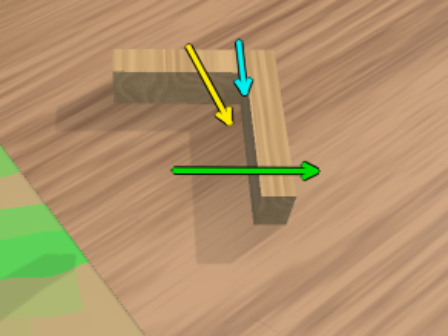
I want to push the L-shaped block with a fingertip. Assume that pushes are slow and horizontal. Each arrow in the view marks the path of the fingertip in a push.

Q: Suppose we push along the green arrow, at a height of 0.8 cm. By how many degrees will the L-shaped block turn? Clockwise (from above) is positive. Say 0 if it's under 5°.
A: -36
